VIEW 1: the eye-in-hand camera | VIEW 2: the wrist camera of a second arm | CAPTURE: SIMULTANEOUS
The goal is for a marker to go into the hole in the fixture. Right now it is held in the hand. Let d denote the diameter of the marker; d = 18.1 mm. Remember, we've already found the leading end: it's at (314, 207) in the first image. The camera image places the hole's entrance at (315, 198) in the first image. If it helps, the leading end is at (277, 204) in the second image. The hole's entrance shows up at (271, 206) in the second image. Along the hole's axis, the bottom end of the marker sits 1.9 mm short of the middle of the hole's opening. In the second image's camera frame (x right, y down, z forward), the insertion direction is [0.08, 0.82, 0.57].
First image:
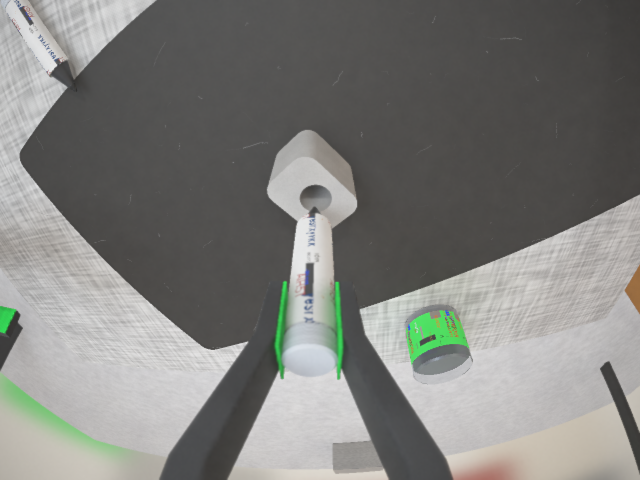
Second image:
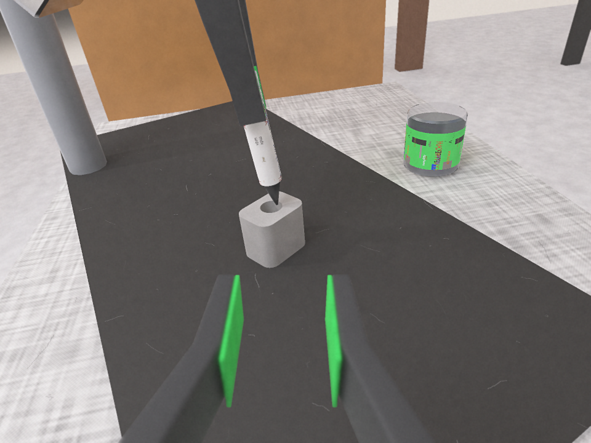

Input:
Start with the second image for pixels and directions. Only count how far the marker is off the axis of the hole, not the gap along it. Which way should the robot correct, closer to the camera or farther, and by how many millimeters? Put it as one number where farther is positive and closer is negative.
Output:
+1 mm

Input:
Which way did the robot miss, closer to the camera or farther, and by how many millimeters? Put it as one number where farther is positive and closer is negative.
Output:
-1 mm

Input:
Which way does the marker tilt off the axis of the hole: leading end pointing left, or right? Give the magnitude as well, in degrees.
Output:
6.3° right

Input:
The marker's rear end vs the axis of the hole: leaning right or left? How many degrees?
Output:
6.3° left

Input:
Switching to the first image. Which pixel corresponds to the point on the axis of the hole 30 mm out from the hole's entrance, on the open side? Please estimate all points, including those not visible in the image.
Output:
(315, 230)

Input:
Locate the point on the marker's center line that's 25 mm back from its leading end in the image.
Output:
(313, 230)

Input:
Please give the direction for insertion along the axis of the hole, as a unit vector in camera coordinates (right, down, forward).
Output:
[0.00, -0.63, 0.78]

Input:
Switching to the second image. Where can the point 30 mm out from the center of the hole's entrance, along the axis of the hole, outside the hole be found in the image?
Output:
(266, 174)

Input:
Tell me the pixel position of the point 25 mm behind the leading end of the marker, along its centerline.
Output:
(270, 178)

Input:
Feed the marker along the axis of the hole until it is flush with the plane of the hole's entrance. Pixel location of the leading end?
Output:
(277, 206)

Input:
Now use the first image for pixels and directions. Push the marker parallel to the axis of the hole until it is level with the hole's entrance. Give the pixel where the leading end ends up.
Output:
(314, 206)
